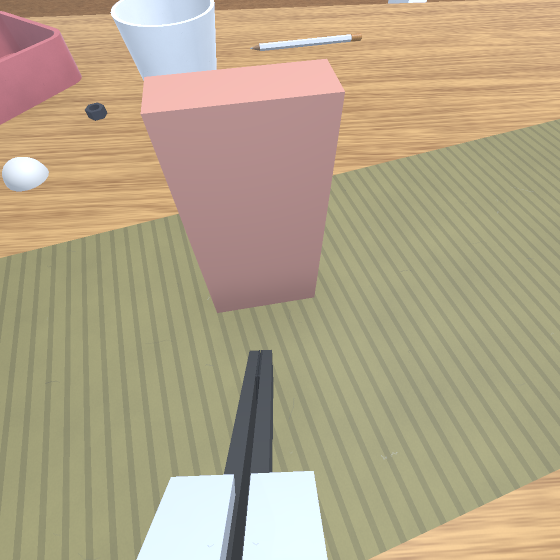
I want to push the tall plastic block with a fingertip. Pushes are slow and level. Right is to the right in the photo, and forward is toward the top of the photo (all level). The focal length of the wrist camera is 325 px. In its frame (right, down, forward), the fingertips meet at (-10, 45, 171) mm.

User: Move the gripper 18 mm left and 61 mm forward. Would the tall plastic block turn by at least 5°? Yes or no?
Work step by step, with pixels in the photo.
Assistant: The push goes from (261, 366) to (236, 270).
In the photo, it goes mostly up.
The center of mass is at (256, 222). Projected to the push's height, it's at (262, 278).
The push's line passes left of the center of mass.
Pushing up, left of the center of mass, turns it clockwise.
Answer: Yes

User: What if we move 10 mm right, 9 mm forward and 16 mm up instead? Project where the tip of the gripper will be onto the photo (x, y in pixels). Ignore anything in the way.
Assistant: (279, 337)

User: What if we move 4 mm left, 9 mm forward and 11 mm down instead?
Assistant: (256, 357)
